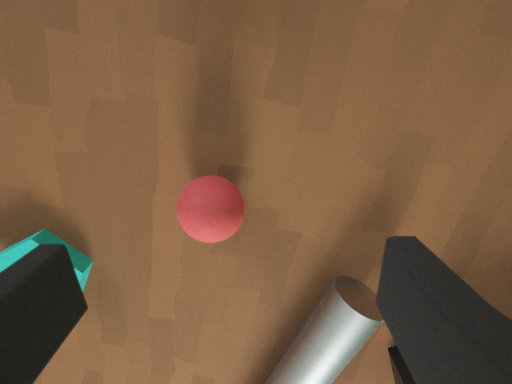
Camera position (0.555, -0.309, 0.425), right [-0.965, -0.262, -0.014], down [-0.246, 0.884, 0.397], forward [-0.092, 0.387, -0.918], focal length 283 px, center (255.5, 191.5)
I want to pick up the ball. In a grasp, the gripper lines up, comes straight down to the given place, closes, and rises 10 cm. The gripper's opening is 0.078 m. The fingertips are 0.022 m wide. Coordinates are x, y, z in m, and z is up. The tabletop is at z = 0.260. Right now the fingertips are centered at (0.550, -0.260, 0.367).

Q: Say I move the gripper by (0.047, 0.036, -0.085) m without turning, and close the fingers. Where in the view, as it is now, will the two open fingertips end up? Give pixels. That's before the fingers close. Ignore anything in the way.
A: (80, 207) and (217, 204)

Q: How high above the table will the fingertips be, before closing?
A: 0.022 m

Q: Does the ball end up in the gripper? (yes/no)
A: no
